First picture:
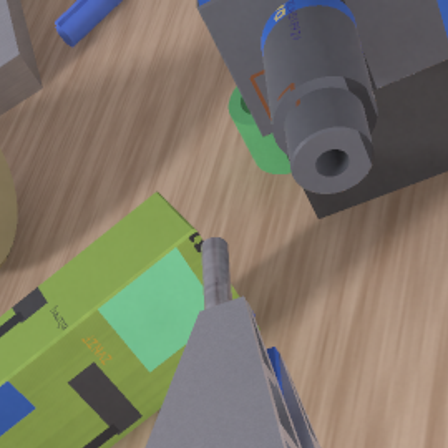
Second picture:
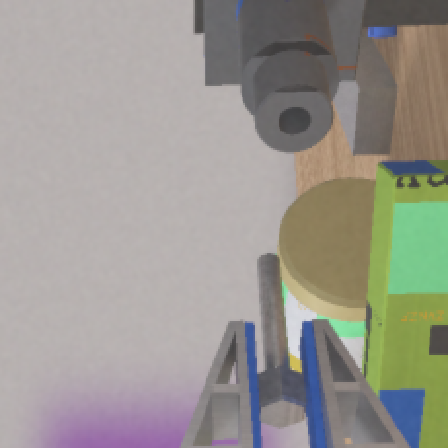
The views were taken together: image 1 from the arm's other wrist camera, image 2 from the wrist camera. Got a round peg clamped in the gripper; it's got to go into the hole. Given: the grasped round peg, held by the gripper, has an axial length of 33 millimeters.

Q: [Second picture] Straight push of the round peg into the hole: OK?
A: Not yet. Shift the round peg 6.8 mm right and 18.4 mm to the near side. Then slide it straight in.
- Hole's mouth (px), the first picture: (332, 163)
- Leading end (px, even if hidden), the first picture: (214, 244)
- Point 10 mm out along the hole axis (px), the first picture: (340, 205)
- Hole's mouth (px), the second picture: (294, 121)
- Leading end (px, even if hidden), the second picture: (268, 260)
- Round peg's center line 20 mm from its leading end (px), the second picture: (275, 347)
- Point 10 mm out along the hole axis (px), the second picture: (299, 158)
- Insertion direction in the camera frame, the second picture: [0.01, -0.80, 0.60]
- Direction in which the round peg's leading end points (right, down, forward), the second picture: [0.01, -0.80, 0.60]
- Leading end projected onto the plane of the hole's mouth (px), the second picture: (264, 211)
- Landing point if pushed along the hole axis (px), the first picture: (210, 190)
